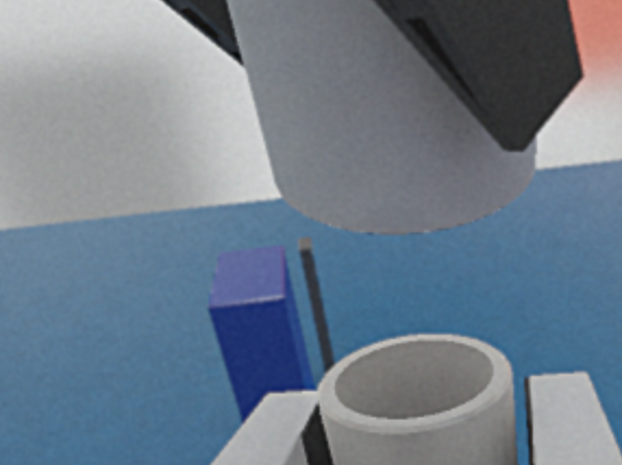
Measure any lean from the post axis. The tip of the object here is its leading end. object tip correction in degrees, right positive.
2
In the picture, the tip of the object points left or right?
left
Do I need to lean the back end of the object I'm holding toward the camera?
No.
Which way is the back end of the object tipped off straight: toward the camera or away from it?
The back end is tipped toward the camera.
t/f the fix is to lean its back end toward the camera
false
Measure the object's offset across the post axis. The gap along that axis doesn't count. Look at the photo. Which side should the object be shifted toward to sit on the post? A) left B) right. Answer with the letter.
A
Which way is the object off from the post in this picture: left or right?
right
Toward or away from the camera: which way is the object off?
Away from the camera
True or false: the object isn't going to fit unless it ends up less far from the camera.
True
